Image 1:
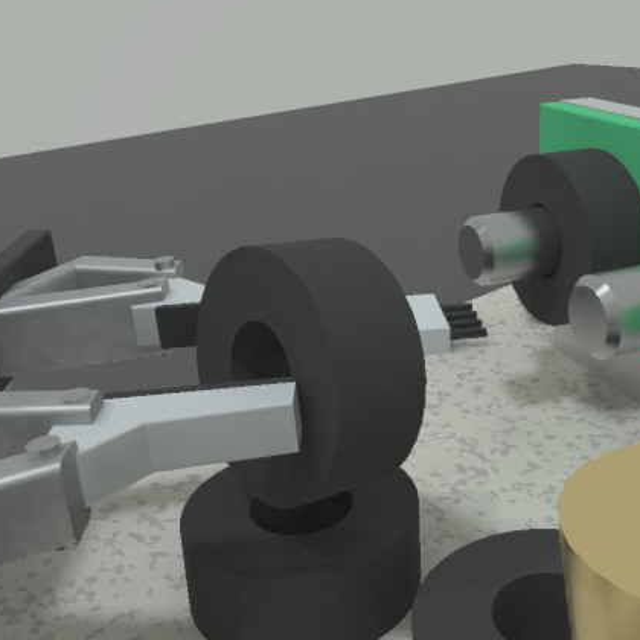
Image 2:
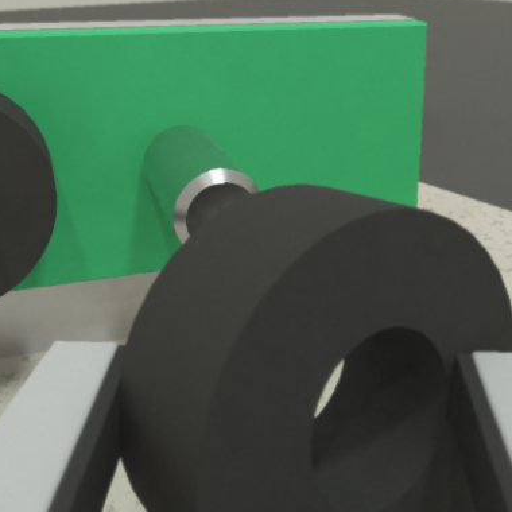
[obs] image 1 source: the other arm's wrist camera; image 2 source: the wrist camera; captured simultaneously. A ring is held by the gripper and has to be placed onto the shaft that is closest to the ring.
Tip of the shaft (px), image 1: (587, 319)
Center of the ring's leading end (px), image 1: (345, 359)
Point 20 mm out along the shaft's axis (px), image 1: (504, 336)
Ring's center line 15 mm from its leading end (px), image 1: (278, 373)
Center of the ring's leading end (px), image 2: (284, 362)
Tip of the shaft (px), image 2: (222, 217)
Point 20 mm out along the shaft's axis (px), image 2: (252, 258)
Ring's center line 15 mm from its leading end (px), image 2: (361, 407)
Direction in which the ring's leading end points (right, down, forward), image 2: [-0.60, -0.06, 0.80]
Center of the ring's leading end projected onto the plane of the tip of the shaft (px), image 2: (195, 221)
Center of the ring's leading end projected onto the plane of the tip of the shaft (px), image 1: (573, 312)
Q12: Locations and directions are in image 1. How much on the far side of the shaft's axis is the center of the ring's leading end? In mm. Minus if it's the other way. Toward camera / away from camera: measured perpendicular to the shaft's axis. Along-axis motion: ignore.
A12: 4.9
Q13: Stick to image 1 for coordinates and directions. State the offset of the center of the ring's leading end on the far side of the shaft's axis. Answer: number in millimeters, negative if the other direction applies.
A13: 4.9
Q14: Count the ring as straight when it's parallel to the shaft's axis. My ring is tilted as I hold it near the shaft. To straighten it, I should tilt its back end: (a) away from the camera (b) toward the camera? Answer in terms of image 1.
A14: a
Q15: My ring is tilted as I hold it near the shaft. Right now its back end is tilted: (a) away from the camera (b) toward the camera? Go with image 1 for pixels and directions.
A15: b
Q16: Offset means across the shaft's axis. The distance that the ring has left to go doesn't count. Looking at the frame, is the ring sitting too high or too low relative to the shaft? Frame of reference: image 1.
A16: Too high
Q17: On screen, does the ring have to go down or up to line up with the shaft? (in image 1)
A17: Down
